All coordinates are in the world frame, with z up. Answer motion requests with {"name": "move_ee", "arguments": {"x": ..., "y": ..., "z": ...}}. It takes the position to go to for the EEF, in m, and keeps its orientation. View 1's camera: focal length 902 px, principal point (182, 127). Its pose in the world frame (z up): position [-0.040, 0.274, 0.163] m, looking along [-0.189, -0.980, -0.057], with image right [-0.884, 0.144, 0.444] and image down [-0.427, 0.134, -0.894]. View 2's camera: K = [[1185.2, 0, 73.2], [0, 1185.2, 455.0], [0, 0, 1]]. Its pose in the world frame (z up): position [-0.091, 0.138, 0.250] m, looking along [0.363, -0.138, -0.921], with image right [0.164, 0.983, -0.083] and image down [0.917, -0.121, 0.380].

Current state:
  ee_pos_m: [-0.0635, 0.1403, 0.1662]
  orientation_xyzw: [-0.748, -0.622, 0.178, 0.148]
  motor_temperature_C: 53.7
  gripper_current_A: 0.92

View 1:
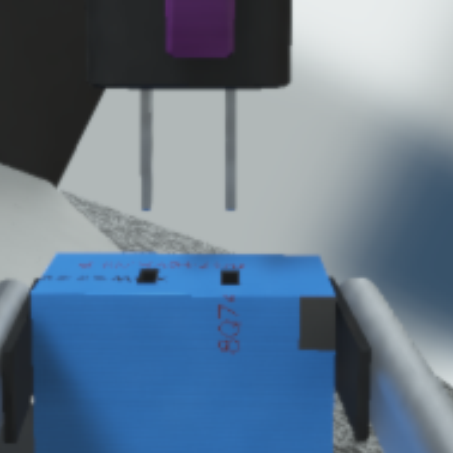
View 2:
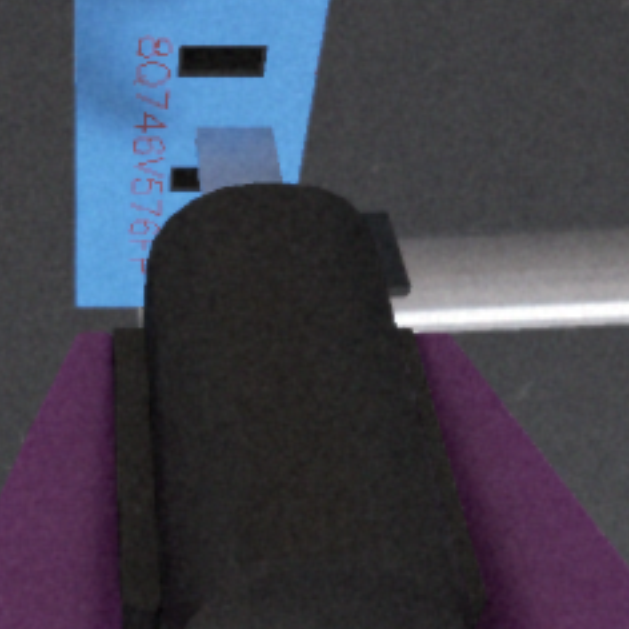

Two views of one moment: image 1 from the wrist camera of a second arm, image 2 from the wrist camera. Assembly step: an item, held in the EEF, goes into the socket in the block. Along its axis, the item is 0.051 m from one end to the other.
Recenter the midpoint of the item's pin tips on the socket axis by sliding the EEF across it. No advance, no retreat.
{"name": "move_ee", "arguments": {"x": -0.0635, "y": 0.1403, "z": 0.1662}}
